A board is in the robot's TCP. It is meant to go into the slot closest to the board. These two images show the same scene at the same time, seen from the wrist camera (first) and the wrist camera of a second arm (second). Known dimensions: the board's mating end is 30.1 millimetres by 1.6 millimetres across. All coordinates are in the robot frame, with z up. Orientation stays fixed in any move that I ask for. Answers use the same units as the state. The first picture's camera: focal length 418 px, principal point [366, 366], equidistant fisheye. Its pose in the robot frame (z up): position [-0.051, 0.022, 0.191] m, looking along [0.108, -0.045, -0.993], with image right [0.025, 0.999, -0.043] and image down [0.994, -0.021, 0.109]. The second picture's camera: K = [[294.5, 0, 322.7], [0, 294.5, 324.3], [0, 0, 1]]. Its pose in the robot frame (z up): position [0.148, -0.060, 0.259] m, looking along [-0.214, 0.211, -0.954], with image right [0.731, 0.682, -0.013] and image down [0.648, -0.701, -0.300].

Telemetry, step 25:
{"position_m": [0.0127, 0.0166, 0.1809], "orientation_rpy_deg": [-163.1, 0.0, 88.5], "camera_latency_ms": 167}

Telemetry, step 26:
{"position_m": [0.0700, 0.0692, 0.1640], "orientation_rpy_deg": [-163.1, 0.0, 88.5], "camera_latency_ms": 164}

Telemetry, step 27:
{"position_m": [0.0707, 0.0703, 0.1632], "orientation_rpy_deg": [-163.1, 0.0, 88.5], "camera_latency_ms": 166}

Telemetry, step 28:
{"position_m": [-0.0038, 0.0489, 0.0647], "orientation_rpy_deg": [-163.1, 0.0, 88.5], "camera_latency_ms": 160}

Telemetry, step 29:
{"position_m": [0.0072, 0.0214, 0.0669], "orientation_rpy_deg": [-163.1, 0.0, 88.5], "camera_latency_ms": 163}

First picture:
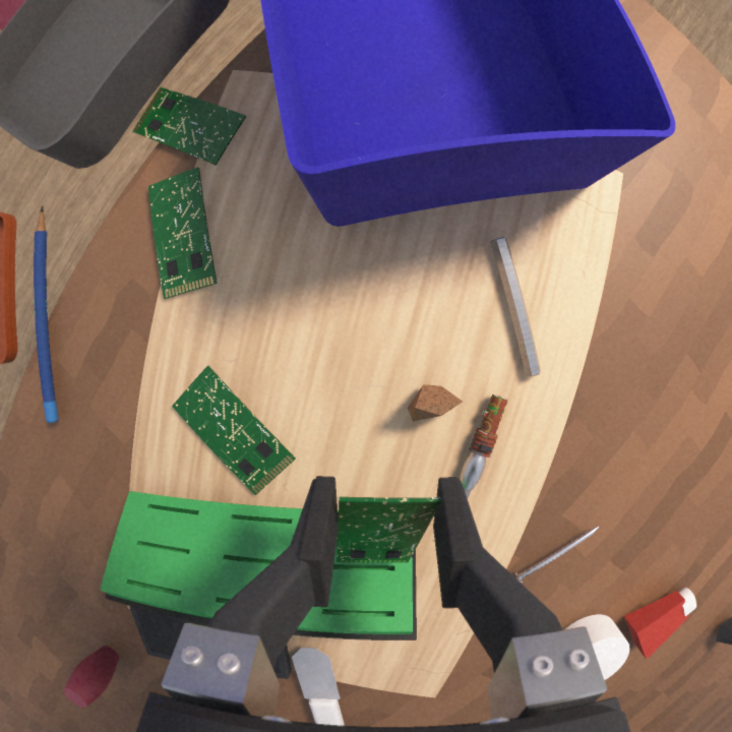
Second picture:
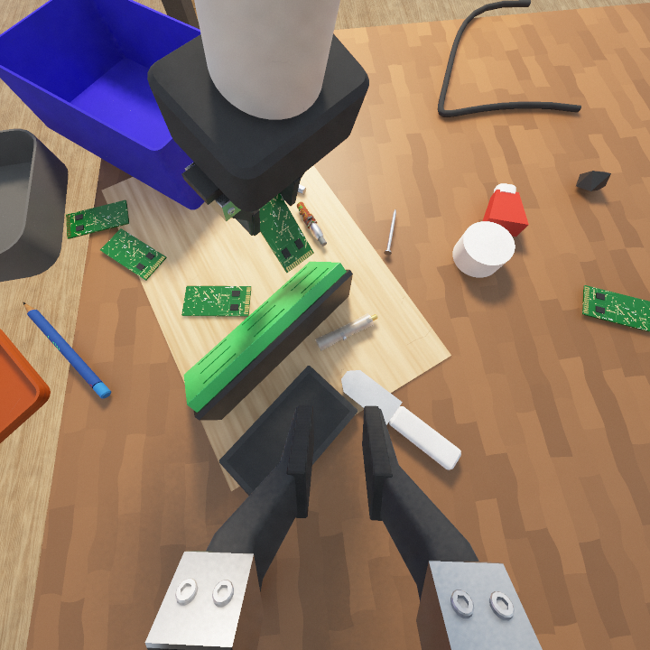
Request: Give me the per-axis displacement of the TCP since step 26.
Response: [-0.0628, -0.0478, -0.0971]
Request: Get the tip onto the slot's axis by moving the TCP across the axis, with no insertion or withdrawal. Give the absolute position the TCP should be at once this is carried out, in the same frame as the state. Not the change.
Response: [0.0067, 0.0157, 0.0664]
